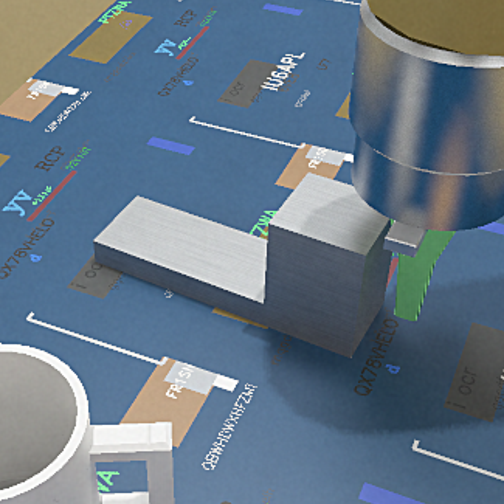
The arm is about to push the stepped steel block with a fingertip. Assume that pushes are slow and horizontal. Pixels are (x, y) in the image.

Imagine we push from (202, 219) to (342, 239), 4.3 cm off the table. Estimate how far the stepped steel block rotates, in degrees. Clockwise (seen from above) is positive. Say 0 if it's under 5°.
0
